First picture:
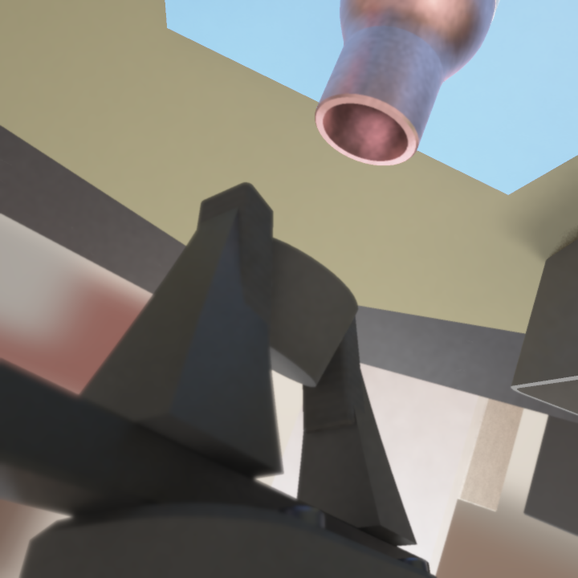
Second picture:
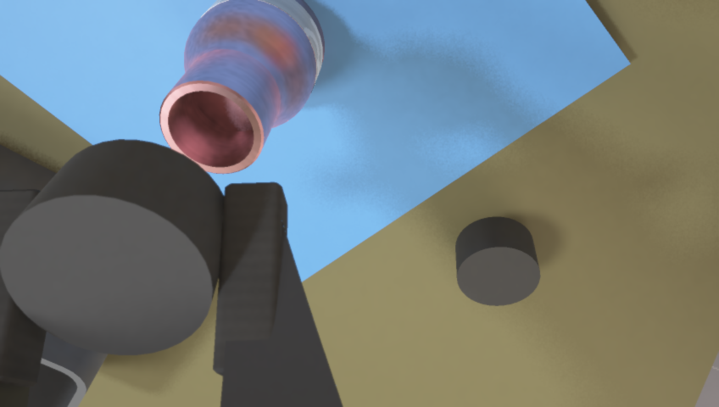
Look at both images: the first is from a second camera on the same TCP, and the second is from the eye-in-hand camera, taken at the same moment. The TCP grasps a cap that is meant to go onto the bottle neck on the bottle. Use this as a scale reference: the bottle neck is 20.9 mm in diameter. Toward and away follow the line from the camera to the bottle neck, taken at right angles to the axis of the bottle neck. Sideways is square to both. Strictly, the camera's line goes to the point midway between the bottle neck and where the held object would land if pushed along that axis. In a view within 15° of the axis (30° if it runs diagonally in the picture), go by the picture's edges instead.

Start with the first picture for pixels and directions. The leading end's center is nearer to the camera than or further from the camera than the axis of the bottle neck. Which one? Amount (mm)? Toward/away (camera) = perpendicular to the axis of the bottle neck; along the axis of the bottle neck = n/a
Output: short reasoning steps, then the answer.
The first picture: leading end at (294, 275), bottle neck at (364, 134)
The second picture: leading end at (144, 217), bottle neck at (210, 130)
Let g be the gap along the axis, d the offset away from the first picture's camera, and s the offset to the right in the first picture
s ≈ -2.1 mm
In the first picture it looks 26.8 mm out along the axis: 0.84 g + 0.54 d + 0.01 s = 26.8
In the second picture it looks -1.6 mm across the axis (right is positive): -1.0 d - 0.07 s = -1.6
Solving: g = 30.8 mm, d = 1.7 mm
Answer: 1.7 mm further
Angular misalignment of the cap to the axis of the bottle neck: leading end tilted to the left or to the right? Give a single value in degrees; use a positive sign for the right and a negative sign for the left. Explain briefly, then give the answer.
Leading end at (294, 275)
10 mm back along its center line: (266, 321)
If it were straight, that would be at (273, 325)
The difference has a component of 8.8 px to the left
At about 5.68 px/mm, that's 8.8 / 5.68 = 1.5 mm
Its back end leans asin(1.5 / 10) = 9° that way, so its leading end points to the right
Answer: 9
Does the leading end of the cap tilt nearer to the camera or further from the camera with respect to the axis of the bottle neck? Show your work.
If it were straight, the cap would be seen about 75° from end-on
It's seen about 73° from end-on
Its back end leans 75 - 73 = 2° nearer to the camera, so its leading end points further from the camera
Answer: Further
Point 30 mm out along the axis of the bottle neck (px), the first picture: (308, 273)
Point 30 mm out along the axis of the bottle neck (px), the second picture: (150, 227)
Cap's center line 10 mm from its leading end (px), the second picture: (122, 257)
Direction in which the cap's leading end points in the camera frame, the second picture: [-0.03, -0.53, 0.85]
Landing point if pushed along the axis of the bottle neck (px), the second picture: (208, 118)
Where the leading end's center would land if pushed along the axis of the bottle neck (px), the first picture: (352, 134)
